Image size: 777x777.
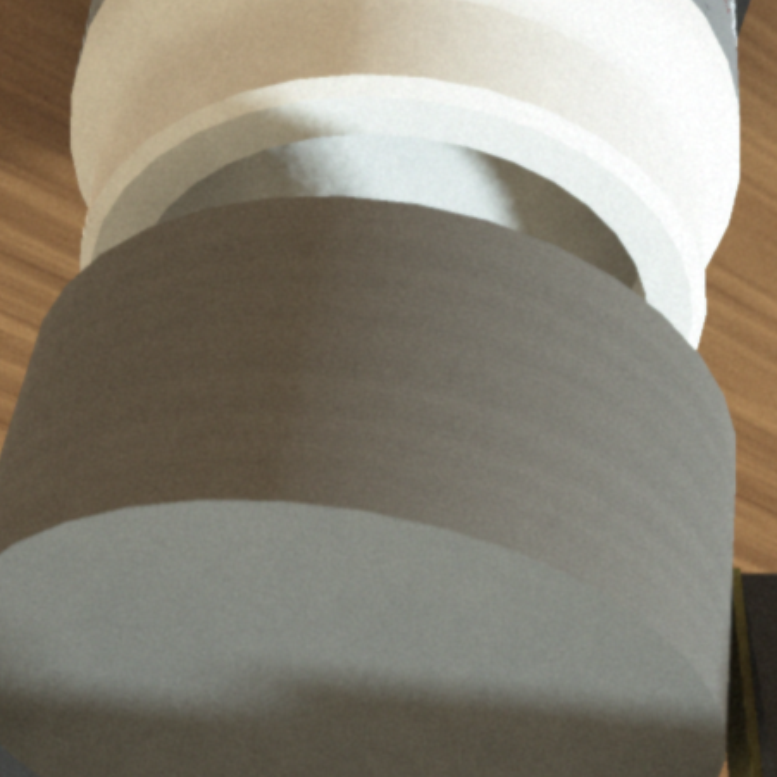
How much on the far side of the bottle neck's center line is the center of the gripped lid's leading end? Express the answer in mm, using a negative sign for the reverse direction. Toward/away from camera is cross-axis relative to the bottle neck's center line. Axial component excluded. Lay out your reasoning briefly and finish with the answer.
Leading end at (379, 450), bottle neck at (390, 323)
Gap along the axis ≈ 13.2 mm
Pushed straight on, it lands at (391, 320)
Its miss has a component of 2.3 px to the near side
Scale that way ≈ 7.74 px/mm
Offset = 2.3 / 7.74 = 0.3 mm
Final answer: -0.3

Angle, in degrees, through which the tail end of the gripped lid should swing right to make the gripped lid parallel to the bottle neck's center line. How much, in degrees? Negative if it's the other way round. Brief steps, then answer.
Leading end at (379, 450)
20 mm back along its center line: (342, 667)
If it were straight, that would be at (360, 673)
The difference has a component of 18.2 px left
At about 13.66 px/mm, that's 18.2 / 13.66 = 1.3 mm
Its tail end leans asin(1.3 / 20) = 4° that way, so its leading end points right
Final answer: 4

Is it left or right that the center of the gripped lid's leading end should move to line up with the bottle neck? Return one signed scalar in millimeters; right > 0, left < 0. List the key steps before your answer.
Leading end at (379, 450), bottle neck at (390, 323)
Gap along the axis ≈ 13.2 mm
Pushed straight on, it lands at (391, 320)
Its miss has a component of 0.7 px right
Scale that way ≈ 12.04 px/mm
Offset = 0.7 / 12.04 = 0.1 mm
Final answer: -0.1

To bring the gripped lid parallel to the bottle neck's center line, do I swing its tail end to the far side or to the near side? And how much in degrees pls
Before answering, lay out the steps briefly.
Leading end at (379, 450)
20 mm back along its center line: (342, 667)
If it were straight, that would be at (360, 673)
The difference has a component of 2.9 px to the near side
At about 6.4 px/mm, that's 2.9 / 6.4 = 0.5 mm
Its tail end leans asin(0.5 / 20) = 1° that way, so its leading end points to the far side
Final answer: 1 degree to the far side
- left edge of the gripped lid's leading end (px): (33, 400)
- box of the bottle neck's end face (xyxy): [91, 97, 690, 490]
